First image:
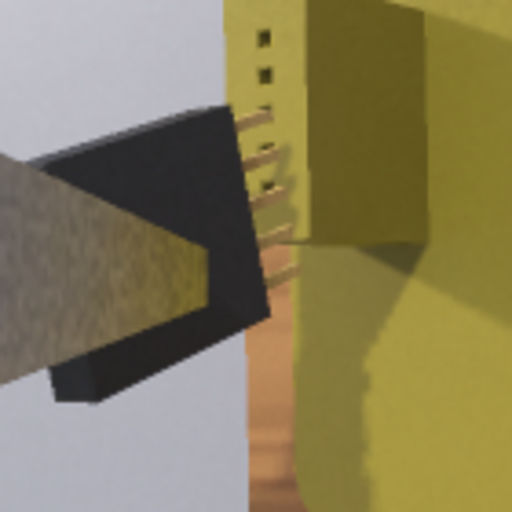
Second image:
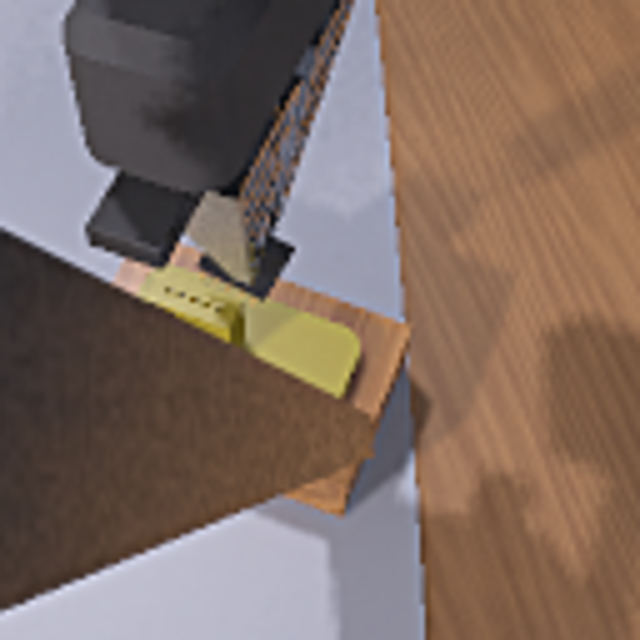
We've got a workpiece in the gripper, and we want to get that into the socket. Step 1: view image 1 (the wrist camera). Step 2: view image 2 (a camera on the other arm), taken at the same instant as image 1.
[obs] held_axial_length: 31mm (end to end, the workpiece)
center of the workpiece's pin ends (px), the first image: (282,192)
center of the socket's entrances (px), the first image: (265,114)
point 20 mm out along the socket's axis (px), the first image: (120,95)
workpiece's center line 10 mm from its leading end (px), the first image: (214,220)
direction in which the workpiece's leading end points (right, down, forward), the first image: [0.65, -0.29, 0.70]
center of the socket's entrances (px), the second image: (194,299)
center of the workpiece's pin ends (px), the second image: (227,290)
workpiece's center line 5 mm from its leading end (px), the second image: (231,281)
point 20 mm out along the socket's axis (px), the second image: (189,256)
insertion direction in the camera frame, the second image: [-0.01, 0.37, 0.93]
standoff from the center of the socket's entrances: 3.2 mm
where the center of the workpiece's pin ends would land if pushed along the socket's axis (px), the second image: (227,296)
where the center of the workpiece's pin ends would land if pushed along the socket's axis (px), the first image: (303,194)
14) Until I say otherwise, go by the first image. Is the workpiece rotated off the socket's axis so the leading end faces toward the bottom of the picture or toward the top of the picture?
up
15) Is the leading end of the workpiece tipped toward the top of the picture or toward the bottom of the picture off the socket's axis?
up
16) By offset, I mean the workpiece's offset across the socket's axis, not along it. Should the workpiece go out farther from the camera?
Yes
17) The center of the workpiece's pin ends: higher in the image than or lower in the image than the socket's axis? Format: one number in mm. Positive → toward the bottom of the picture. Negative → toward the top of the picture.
6.8
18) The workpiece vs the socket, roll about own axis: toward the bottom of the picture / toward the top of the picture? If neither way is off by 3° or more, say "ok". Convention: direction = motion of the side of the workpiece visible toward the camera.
ok
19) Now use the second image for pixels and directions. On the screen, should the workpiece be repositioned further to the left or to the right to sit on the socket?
It should be repositioned further to the left.
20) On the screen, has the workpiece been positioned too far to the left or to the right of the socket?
It has been positioned too far to the right.
